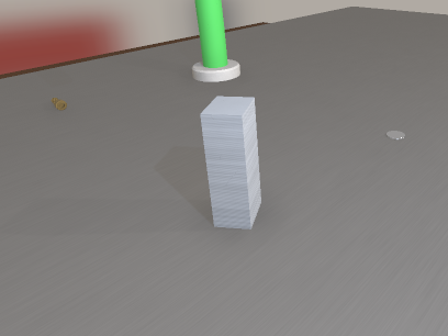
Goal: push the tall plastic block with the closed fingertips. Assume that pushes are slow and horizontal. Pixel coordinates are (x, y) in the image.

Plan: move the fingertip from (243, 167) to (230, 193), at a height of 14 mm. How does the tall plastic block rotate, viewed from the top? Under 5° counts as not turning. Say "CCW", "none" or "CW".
CCW
